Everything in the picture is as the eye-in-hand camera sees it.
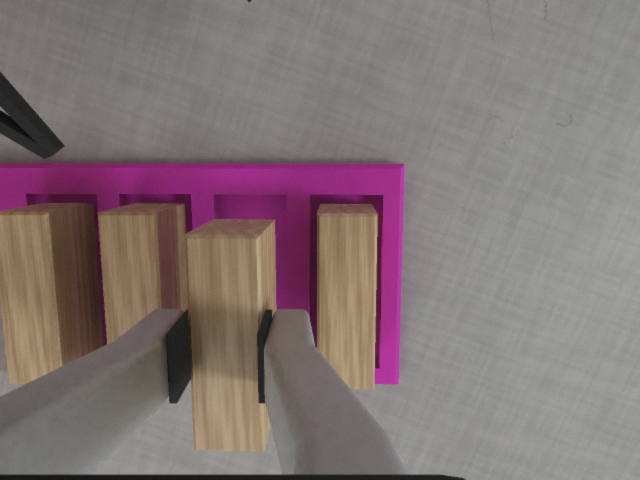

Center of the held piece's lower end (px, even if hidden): (246, 310)
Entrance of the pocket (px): (251, 283)
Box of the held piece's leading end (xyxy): [216, 221, 275, 394]
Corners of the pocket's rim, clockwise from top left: (213, 194), (286, 194), (288, 367), (219, 366)
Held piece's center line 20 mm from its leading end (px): (234, 331)
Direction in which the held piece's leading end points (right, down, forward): [0.04, -0.17, 0.99]
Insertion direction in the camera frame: [0.04, -0.17, 0.99]
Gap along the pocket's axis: 29.4 mm
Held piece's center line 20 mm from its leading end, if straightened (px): (234, 332)
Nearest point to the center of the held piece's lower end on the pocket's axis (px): (236, 306)
